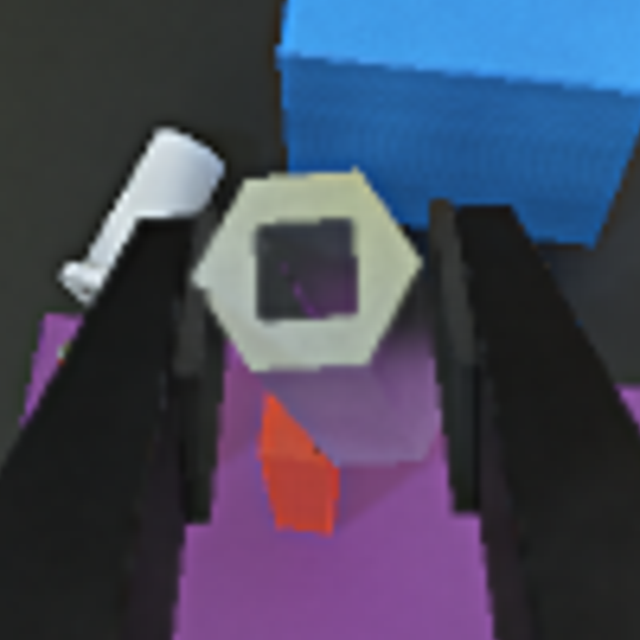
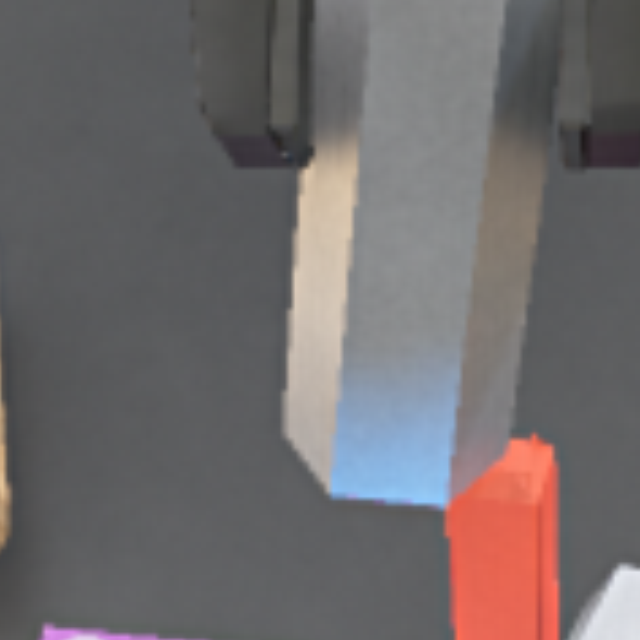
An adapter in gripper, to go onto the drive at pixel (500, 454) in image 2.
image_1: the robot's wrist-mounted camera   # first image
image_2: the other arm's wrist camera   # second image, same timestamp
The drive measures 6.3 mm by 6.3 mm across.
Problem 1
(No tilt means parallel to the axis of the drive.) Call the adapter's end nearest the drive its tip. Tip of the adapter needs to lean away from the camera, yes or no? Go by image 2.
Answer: Yes
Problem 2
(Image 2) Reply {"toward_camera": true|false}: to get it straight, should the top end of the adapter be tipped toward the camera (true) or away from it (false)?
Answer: {"toward_camera": true}
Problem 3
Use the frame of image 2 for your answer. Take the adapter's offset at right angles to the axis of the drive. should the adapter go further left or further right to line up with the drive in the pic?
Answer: further right
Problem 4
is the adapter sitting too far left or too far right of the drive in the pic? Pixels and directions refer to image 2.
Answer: too far left
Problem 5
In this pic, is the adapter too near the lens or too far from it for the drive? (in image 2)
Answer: Too near
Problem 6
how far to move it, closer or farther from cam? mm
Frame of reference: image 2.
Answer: farther, 1.4 mm
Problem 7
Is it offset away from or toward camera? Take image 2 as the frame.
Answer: Toward
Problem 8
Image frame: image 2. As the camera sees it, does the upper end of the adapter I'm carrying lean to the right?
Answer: Yes
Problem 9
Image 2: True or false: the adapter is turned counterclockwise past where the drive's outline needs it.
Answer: True
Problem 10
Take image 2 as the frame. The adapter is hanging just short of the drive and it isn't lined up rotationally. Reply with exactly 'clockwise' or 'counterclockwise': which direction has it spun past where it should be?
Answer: counterclockwise
